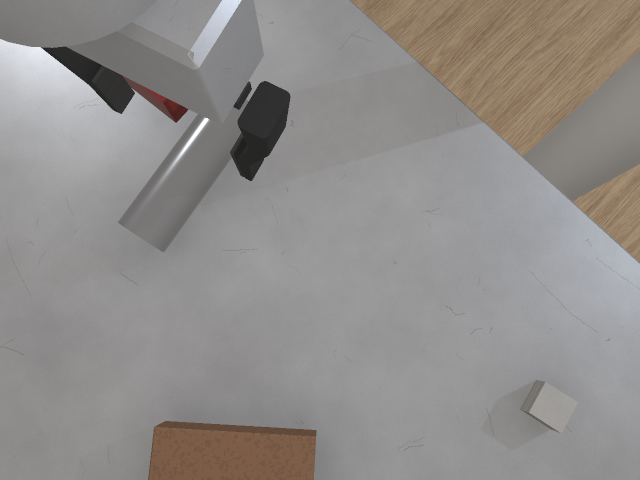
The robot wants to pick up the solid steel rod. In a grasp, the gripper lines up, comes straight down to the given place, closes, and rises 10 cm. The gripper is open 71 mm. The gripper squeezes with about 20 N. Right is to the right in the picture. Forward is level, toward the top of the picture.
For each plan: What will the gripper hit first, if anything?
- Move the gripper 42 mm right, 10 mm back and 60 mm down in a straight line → The solid steel rod
